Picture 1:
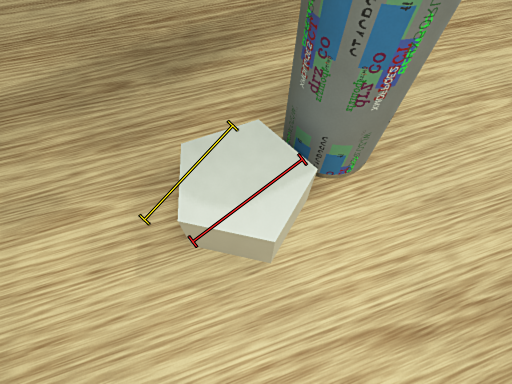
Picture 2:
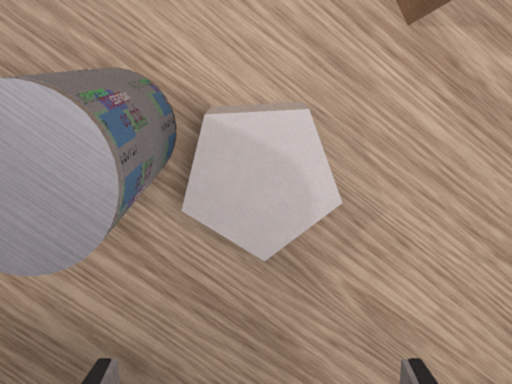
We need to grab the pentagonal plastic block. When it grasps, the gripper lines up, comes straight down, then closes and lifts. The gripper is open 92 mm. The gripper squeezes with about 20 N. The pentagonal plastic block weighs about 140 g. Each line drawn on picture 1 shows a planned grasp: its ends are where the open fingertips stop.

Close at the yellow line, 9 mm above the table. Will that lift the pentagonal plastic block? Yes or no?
No
